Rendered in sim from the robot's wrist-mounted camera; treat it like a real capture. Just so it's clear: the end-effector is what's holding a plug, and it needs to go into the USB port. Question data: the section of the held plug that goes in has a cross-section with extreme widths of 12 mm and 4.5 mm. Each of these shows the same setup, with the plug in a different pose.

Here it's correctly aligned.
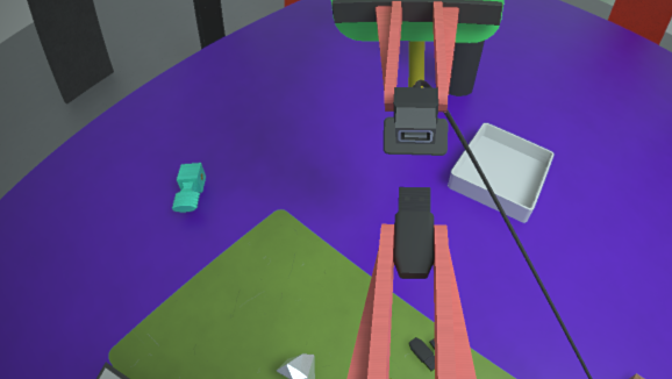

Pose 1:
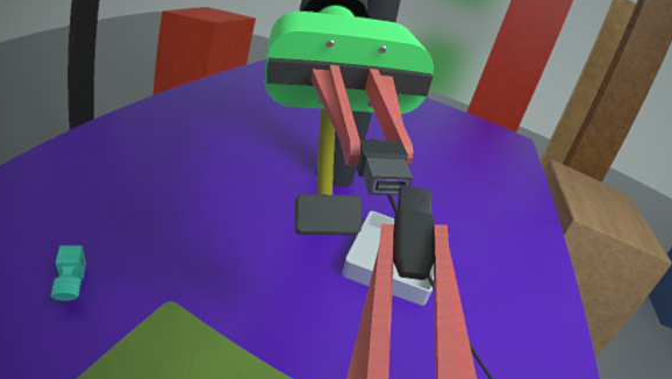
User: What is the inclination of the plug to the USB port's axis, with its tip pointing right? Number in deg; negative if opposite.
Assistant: +19
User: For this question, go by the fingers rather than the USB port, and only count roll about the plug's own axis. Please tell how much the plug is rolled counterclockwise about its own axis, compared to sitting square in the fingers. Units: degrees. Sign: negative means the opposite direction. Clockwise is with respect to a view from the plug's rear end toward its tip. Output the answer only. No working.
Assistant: -16
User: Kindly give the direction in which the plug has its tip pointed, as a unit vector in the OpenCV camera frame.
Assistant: [0.01, -0.83, 0.55]

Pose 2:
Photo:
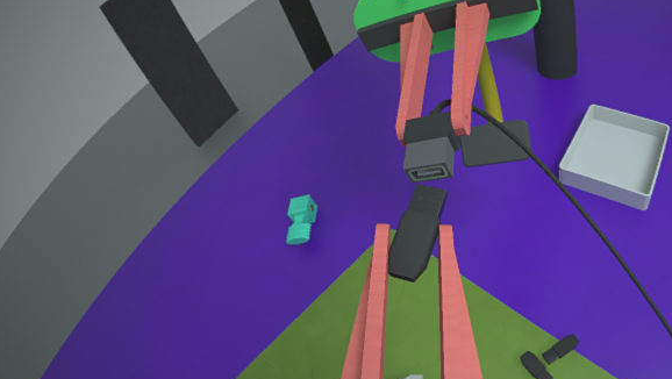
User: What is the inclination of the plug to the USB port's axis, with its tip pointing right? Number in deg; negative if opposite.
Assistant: +12
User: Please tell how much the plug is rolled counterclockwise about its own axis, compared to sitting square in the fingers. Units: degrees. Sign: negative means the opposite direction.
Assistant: +12
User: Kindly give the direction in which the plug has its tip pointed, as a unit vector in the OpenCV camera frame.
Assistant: [0.32, -0.86, 0.40]

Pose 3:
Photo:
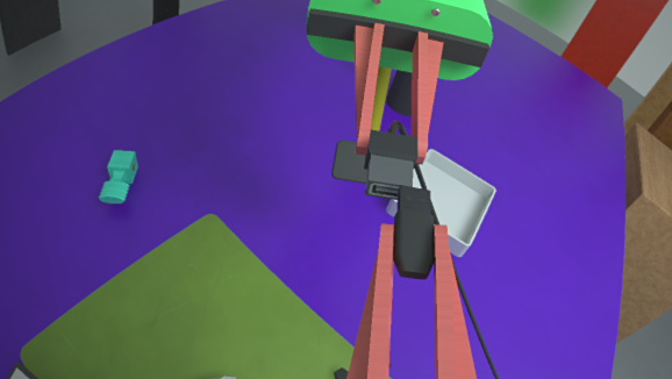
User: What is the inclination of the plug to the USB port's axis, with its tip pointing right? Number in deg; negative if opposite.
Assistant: 0
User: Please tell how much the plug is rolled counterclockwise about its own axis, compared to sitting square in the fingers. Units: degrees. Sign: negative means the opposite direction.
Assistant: -16
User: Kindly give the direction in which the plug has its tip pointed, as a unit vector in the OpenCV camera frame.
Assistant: [0.00, -0.82, 0.57]

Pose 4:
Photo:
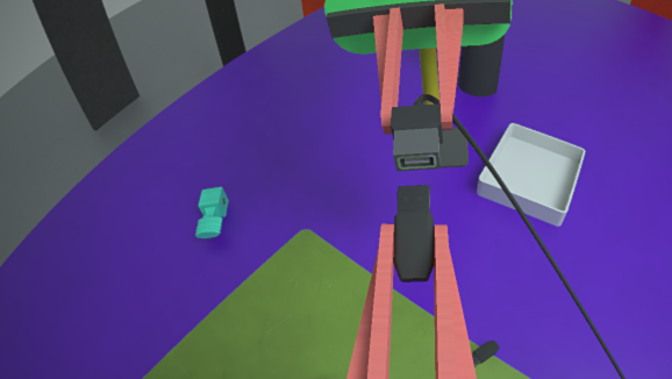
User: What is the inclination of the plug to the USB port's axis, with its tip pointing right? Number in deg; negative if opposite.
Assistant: -1
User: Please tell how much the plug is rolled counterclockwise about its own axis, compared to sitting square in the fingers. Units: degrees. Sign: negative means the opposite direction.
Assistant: +6
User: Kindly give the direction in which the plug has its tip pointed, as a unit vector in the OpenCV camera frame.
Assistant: [0.00, -0.90, 0.43]

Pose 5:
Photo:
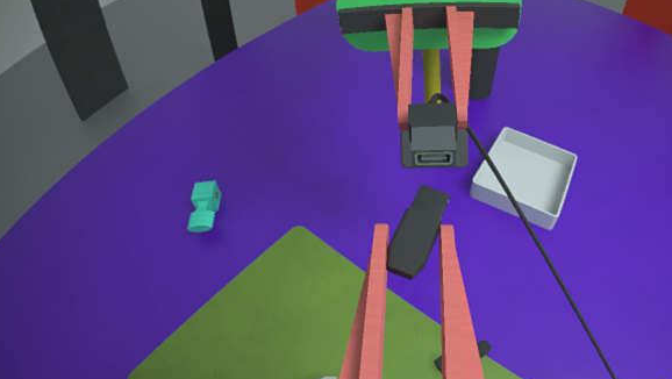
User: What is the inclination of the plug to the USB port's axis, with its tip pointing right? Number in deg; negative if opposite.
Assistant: +21
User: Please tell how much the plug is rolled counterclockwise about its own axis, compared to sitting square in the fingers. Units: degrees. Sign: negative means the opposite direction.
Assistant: -3
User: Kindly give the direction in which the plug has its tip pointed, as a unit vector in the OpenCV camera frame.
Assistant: [0.36, -0.79, 0.50]
